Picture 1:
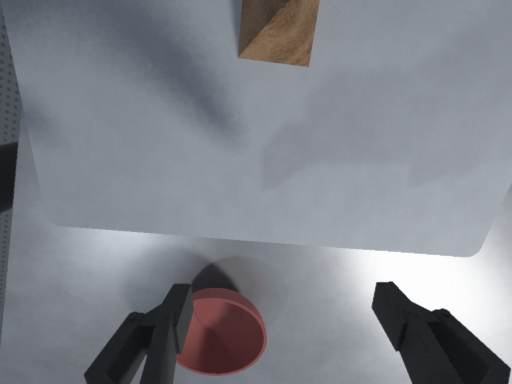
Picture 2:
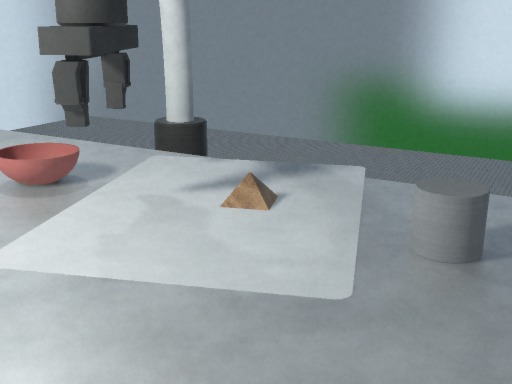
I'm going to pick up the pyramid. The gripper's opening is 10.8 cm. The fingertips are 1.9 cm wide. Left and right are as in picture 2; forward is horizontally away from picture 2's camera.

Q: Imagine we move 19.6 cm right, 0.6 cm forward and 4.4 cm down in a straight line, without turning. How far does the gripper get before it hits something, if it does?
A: All the way
